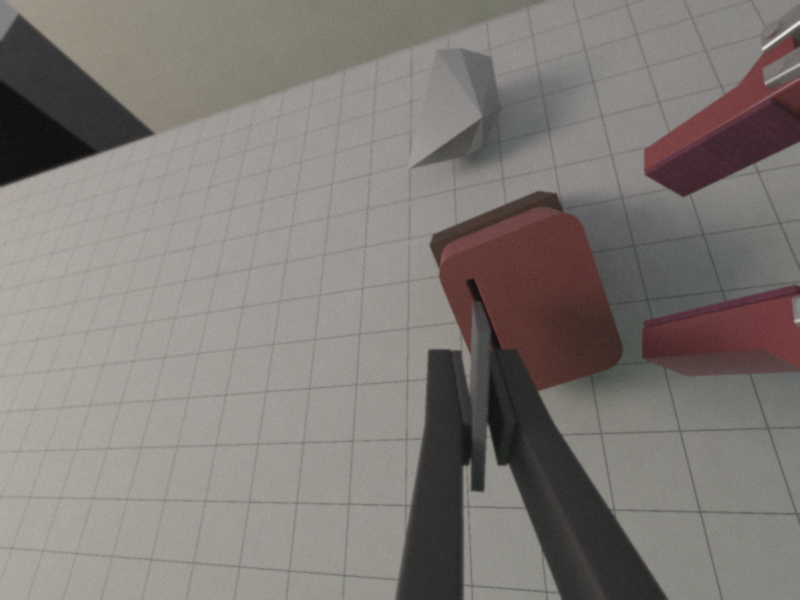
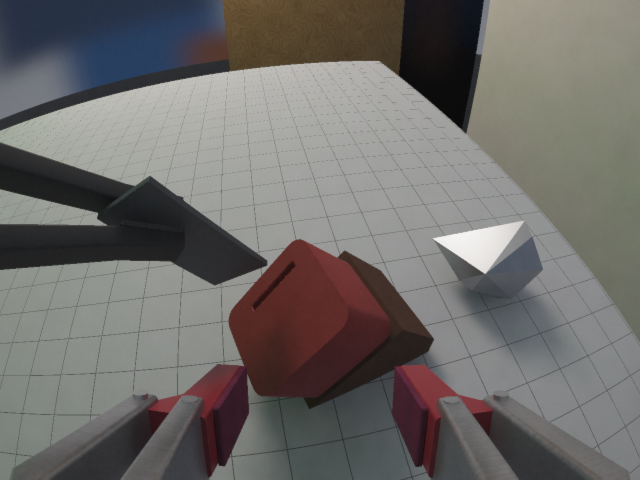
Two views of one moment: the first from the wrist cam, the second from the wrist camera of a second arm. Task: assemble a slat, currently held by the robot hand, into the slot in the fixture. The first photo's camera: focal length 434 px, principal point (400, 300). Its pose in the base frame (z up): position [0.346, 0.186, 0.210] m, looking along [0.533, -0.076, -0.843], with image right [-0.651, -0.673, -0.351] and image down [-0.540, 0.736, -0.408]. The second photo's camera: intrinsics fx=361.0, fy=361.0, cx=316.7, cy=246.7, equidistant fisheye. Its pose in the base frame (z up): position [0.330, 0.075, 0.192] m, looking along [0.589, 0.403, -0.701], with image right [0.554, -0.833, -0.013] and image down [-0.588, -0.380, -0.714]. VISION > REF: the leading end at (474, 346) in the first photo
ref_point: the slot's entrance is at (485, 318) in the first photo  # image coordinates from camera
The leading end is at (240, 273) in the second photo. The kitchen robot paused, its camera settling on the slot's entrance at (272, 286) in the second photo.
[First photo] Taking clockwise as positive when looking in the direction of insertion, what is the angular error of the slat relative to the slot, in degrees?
23°
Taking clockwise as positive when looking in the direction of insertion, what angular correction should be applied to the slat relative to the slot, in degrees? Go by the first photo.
-23°
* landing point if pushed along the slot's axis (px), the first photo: (473, 331)
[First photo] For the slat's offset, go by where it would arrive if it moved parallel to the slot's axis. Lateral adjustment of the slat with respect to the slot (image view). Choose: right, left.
Right
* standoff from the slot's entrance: 16 mm
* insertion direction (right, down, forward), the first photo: [0.12, -0.27, 0.96]
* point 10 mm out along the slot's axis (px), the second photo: (257, 281)
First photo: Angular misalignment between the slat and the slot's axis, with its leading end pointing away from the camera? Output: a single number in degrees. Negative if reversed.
+11
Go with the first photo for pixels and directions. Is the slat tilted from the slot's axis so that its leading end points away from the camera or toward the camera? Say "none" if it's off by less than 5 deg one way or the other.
away
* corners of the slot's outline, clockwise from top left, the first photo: (466, 281), (474, 278), (504, 353), (496, 356)
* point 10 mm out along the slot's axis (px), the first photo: (487, 326)
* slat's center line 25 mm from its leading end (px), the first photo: (476, 362)
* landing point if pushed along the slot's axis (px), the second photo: (263, 282)
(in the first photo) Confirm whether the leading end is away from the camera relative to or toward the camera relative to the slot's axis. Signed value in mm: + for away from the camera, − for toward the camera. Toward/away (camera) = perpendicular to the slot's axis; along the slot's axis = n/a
+5
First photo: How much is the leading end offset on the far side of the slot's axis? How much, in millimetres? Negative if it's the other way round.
+5
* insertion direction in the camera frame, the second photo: [0.62, 0.32, 0.72]
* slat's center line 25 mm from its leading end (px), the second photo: (203, 251)
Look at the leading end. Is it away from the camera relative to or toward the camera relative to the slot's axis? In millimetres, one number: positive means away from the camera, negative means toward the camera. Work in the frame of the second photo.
+7
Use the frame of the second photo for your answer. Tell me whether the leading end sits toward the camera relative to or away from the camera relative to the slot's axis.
away
